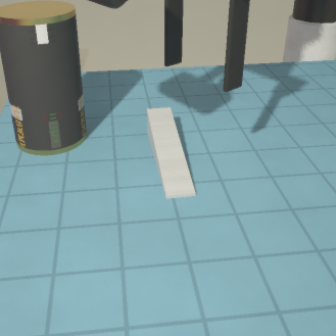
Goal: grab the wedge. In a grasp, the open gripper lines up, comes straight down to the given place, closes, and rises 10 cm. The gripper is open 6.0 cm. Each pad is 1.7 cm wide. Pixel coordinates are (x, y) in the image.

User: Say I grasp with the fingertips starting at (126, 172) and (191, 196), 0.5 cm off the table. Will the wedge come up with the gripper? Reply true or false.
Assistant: false
